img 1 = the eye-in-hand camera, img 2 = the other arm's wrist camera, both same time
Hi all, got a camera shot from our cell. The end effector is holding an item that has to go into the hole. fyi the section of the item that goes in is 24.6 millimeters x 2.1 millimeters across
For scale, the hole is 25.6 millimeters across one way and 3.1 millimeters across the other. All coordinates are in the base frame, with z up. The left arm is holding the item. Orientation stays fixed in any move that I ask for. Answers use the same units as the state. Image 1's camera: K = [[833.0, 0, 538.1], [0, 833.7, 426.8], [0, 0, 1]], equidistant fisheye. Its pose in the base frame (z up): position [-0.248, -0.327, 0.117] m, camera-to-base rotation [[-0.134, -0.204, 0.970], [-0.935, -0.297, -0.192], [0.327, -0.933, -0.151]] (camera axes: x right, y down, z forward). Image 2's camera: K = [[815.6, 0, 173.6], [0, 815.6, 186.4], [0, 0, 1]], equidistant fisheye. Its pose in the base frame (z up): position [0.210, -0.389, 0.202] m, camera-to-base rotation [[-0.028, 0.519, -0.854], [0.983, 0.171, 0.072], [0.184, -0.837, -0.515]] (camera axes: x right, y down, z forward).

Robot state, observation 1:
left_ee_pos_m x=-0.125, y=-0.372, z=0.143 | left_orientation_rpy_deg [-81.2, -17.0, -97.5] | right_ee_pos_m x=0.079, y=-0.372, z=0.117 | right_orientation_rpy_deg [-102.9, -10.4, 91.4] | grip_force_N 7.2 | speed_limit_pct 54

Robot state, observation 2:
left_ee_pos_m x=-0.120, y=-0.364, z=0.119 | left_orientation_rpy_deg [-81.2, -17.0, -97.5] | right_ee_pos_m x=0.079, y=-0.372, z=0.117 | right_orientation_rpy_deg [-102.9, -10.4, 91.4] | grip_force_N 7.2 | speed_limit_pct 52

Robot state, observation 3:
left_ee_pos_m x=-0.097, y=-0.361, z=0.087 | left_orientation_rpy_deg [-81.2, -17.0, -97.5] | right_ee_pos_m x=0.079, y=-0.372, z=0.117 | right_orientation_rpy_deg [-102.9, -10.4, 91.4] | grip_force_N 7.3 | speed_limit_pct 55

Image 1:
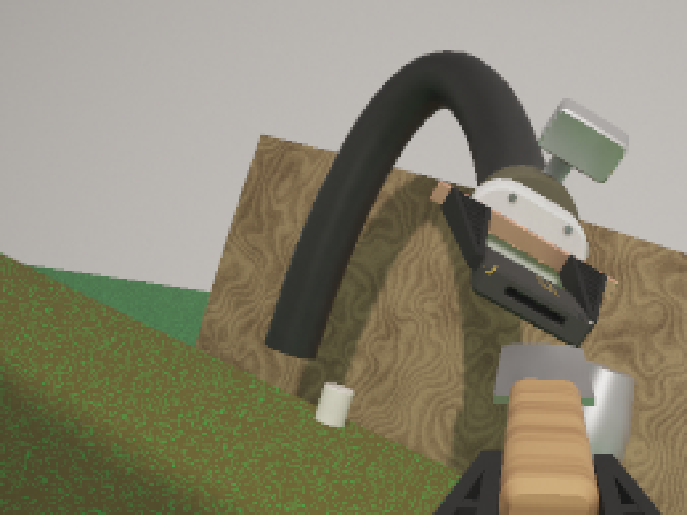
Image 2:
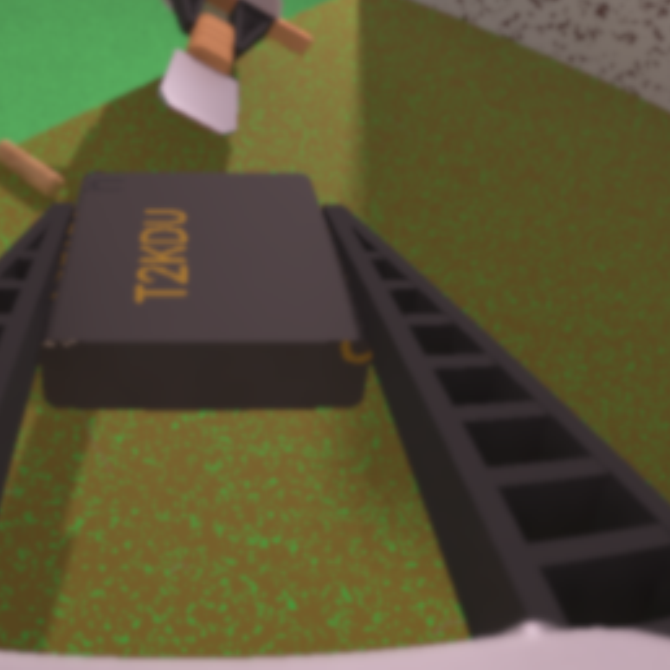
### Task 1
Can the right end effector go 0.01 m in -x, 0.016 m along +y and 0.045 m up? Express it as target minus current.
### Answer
x=-0.010, y=0.016, z=0.045

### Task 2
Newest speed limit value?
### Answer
55%

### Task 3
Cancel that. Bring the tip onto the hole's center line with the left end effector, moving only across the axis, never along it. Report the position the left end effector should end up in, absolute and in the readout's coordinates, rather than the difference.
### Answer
x=-0.097, y=-0.363, z=0.089

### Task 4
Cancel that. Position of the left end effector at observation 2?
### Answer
x=-0.120, y=-0.364, z=0.119
